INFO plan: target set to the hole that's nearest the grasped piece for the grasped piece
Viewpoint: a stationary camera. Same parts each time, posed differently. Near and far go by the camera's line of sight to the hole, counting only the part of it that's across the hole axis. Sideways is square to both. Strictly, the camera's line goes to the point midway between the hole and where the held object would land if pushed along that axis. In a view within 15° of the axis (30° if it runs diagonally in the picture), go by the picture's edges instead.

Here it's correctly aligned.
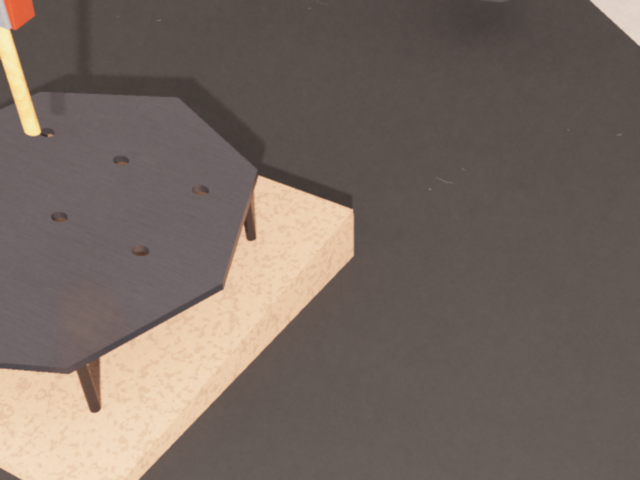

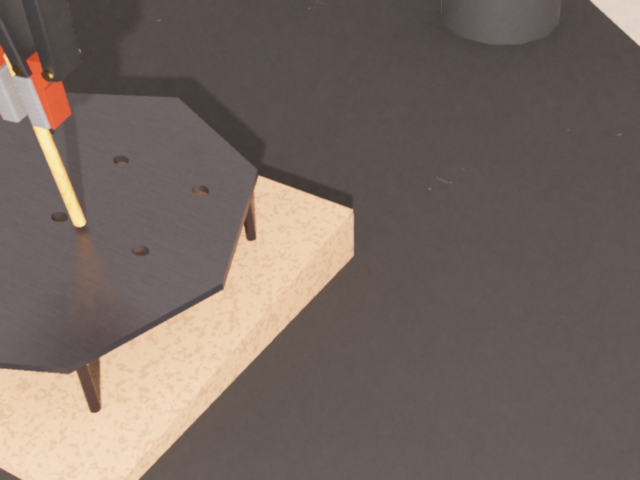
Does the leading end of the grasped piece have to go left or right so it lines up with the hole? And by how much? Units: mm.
Left, 7.6 mm

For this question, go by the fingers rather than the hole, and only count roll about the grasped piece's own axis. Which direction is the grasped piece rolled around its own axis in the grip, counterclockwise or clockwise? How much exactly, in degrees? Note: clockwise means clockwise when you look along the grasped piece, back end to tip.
Clockwise, 28°

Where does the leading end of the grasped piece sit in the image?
(79, 221)

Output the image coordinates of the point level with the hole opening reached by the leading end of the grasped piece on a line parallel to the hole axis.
(80, 225)

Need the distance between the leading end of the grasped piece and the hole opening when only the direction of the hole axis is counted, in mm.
1.9 mm

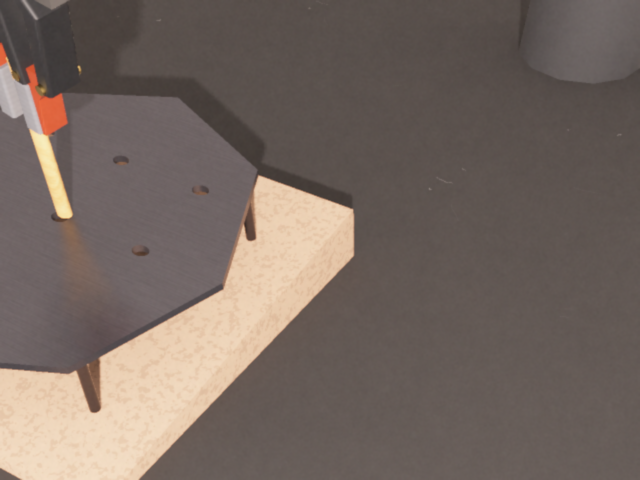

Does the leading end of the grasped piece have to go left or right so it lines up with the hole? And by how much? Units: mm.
Left, 2.7 mm

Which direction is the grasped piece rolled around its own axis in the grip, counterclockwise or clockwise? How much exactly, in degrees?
Counterclockwise, 9°

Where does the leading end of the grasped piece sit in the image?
(64, 213)

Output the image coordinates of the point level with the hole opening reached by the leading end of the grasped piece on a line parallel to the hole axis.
(65, 214)

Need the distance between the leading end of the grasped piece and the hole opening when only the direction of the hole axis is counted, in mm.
0.8 mm

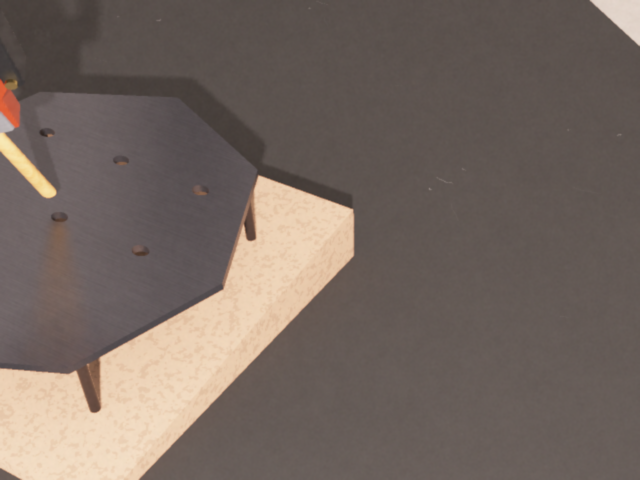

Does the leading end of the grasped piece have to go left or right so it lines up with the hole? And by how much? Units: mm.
Right, 1.2 mm

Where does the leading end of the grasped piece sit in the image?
(48, 192)

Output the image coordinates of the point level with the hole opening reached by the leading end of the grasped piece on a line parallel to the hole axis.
(53, 206)

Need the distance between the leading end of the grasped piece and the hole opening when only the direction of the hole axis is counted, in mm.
8.6 mm

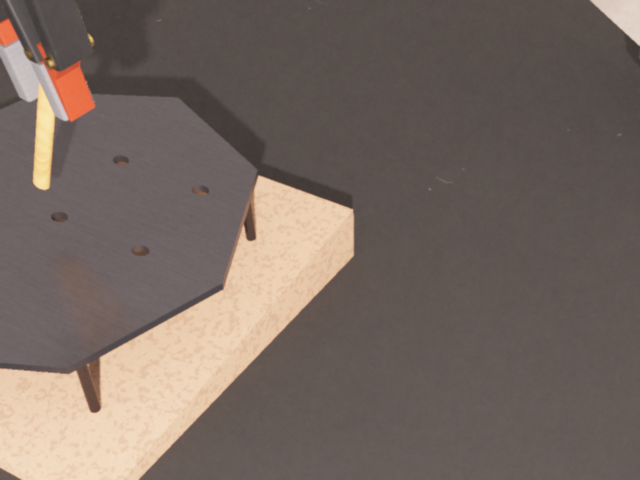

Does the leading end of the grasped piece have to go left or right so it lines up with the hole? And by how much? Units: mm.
Right, 3.0 mm

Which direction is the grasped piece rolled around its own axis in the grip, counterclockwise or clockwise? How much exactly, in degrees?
Counterclockwise, 17°

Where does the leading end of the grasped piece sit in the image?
(41, 183)

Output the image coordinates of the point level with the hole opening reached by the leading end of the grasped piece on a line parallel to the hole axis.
(53, 222)

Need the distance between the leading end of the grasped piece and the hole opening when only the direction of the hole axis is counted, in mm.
22.8 mm

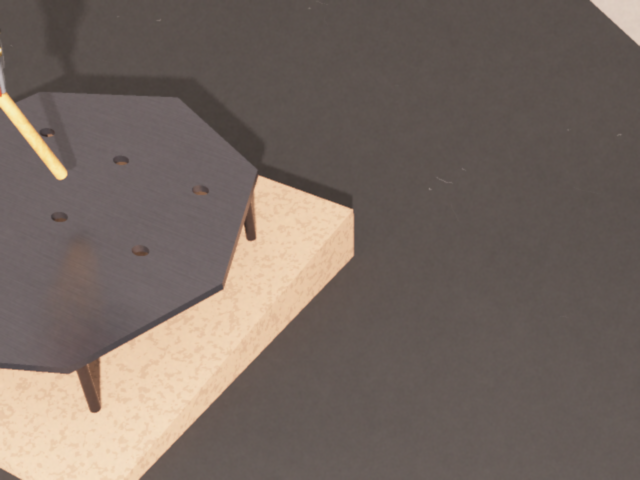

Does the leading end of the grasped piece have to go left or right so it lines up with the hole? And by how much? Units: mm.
Left, 6.1 mm

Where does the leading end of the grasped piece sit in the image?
(61, 174)

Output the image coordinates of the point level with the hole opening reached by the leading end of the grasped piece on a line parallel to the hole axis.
(71, 207)

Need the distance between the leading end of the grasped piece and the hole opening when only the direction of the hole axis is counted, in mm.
19.4 mm

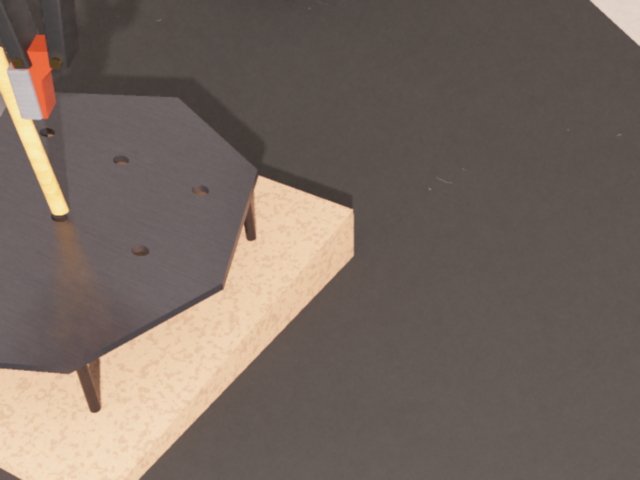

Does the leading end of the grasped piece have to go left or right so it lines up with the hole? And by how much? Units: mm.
Left, 1.2 mm

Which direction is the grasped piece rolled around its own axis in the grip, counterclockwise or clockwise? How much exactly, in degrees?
0°

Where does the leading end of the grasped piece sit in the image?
(60, 211)

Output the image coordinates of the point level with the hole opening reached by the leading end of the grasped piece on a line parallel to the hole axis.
(61, 215)

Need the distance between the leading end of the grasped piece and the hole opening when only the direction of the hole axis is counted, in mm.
2.3 mm

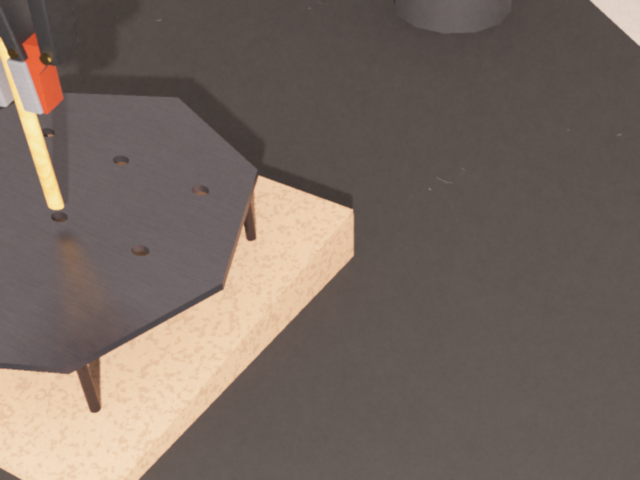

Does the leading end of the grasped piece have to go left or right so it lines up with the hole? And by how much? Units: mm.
Left, 0.1 mm

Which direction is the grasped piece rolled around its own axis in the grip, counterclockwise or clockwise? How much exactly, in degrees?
0°

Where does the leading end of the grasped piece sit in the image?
(56, 205)

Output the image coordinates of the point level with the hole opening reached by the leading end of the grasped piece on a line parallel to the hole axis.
(60, 221)

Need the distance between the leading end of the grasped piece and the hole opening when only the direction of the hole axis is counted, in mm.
9.1 mm
